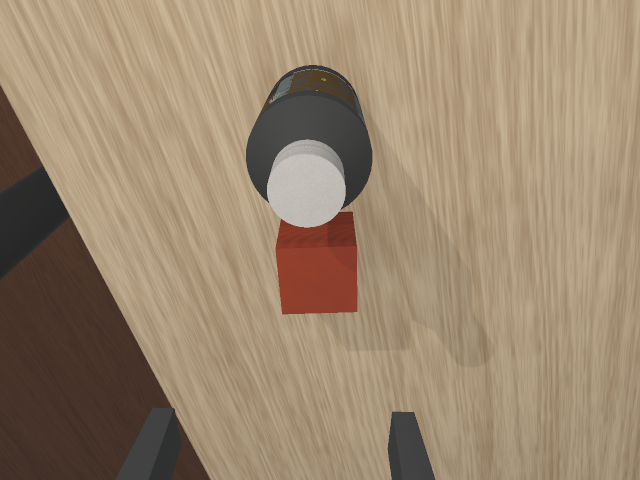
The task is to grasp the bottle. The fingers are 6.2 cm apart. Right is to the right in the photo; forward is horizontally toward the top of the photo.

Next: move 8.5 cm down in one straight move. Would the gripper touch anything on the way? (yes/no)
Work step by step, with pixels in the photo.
Path of the gripper's tip: (283, 429) to (298, 274)
Height above the table: 17.5 cm to 9.1 cm
Nothing is in the way.
Answer: no
